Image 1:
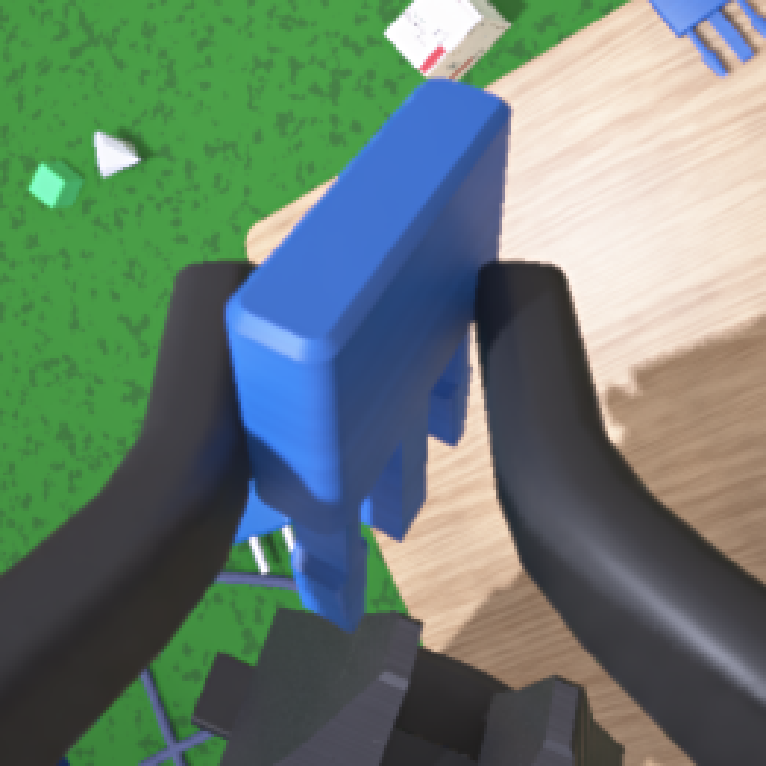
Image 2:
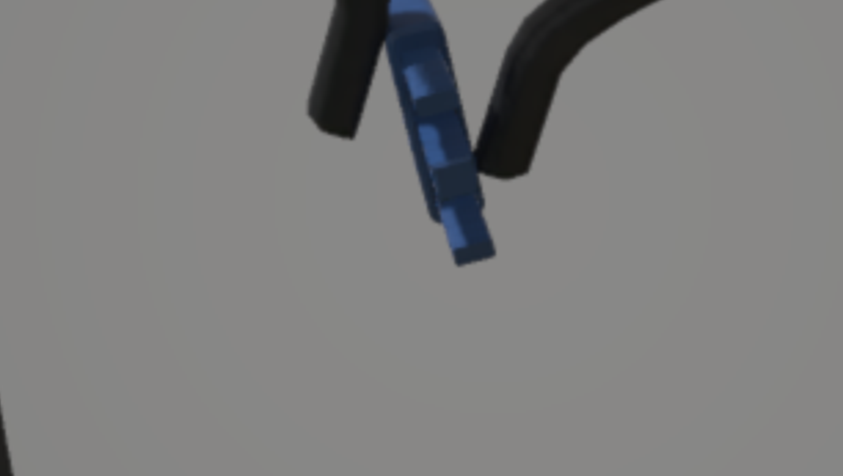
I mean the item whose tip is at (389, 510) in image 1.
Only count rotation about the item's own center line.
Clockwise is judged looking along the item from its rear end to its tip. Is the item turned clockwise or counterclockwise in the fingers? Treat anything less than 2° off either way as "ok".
Clockwise
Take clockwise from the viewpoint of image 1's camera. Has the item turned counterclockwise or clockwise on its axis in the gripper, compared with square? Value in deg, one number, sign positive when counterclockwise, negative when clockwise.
-30.3
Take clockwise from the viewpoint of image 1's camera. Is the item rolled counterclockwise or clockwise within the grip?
Clockwise
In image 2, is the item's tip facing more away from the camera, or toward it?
Toward
